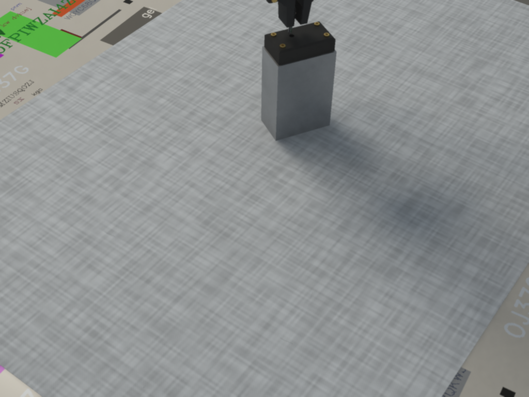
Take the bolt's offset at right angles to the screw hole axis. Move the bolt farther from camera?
No
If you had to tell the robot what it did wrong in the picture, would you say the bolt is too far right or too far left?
I'd say it's too far left.
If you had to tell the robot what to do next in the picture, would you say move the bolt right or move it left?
I'd say move it right.
